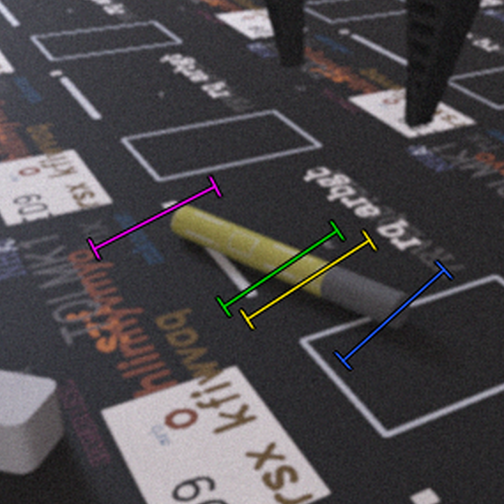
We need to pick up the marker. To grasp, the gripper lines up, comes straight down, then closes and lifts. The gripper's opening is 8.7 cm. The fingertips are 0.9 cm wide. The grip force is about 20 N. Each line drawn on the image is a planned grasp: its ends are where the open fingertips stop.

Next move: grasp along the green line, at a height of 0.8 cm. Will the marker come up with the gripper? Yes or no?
Yes
